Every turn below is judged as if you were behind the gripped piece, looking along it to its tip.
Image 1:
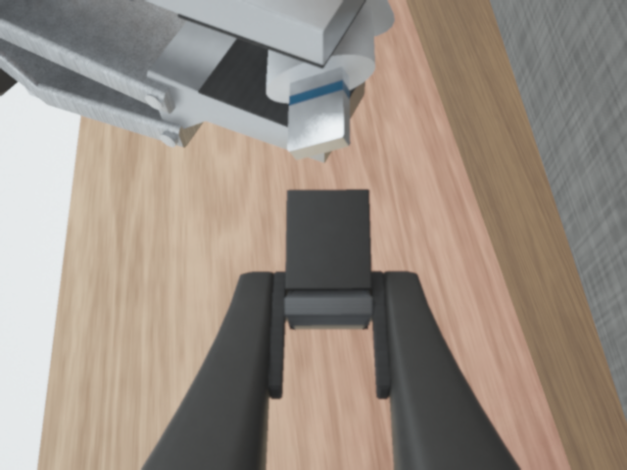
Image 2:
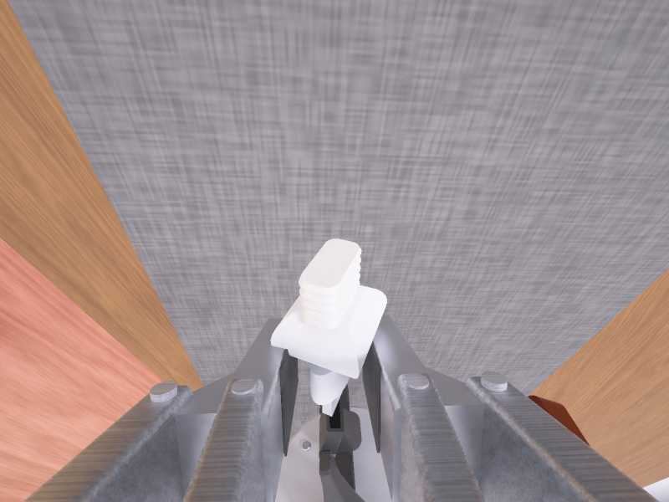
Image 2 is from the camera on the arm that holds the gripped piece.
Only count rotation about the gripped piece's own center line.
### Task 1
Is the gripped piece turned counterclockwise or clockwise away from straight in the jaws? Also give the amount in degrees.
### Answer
clockwise, 24 degrees

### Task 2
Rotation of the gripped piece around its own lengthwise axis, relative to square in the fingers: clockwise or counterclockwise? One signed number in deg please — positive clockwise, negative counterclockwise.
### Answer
+24
